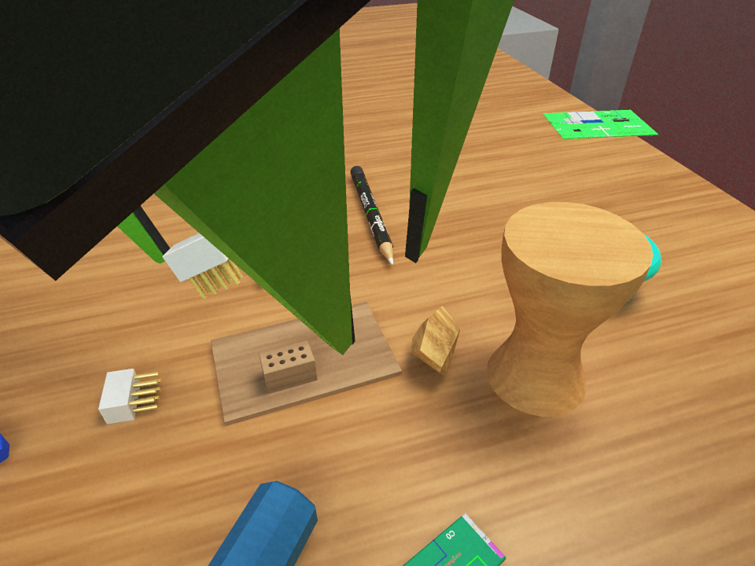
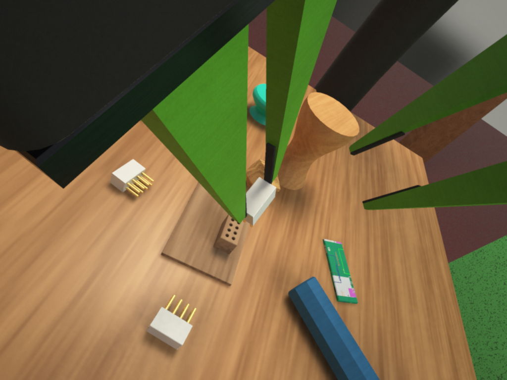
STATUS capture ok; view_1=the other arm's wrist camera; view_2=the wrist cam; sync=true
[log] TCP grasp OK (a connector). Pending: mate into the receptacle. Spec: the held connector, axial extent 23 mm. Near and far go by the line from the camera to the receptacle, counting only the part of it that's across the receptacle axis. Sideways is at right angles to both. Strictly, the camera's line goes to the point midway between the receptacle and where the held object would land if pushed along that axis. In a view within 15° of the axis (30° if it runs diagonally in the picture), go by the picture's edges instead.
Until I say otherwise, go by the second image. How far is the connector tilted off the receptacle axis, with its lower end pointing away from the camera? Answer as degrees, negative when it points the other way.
25

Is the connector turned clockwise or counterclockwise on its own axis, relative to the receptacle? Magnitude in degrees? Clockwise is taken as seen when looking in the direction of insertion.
19 deg clockwise

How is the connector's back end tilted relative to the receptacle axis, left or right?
Left

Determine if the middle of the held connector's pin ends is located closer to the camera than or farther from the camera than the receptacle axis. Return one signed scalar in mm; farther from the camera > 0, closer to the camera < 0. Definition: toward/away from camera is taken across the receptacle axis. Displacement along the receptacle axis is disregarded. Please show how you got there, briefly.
The second image: lower end at (255, 213), receptacle at (233, 228)
The first image: lower end at (223, 287), receptacle at (286, 356)
Let g be the gap along the axis, d the offset away from the second image's camera, and s the offset to the right in the second image
s ≈ 5.1 mm
In the second image it looks 15.3 mm out along the axis: 0.63 g + 0.78 d - 0.01 s = 15.3
In the first image it looks -19.7 mm across the axis (right is positive): 0.98 d - 0.2 s = -19.7
Solving: g = 48.0 mm, d = -19.1 mm
Final answer: -19.1
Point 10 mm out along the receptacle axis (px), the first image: (283, 341)
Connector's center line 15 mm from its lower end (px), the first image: (201, 256)
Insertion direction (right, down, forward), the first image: [0.00, 0.76, 0.65]
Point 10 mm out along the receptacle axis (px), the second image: (238, 221)
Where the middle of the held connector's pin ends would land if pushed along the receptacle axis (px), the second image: (225, 249)
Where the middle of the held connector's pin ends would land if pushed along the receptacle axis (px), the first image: (243, 366)

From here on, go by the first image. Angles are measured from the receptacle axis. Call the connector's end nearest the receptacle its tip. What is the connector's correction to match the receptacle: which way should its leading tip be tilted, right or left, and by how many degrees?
Left, 20 degrees

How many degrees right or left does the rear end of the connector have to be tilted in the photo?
20° right.
